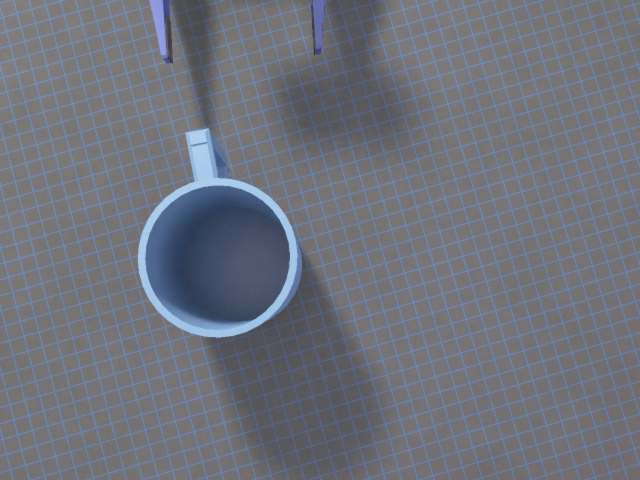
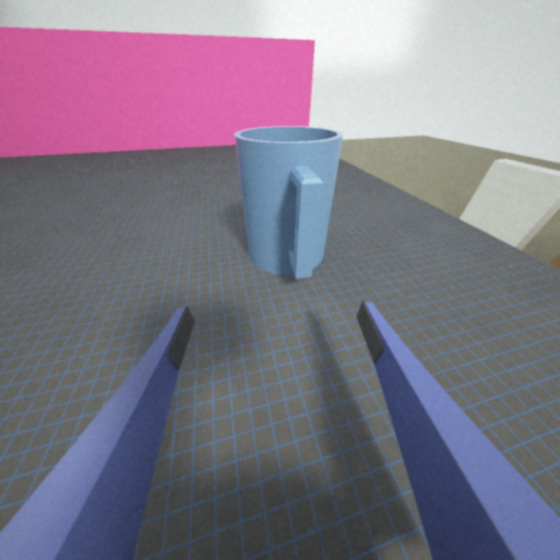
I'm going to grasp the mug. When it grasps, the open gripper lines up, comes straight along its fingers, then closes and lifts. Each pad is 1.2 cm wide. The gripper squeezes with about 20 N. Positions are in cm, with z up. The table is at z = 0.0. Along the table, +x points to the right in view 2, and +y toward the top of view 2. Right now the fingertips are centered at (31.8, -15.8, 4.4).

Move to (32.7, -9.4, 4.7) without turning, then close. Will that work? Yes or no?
Yes

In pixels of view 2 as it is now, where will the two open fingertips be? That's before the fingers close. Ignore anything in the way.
(232, 238) and (347, 236)

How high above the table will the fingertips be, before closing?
4.7 cm

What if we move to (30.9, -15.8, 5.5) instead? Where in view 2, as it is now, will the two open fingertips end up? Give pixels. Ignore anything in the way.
(163, 298) and (344, 293)
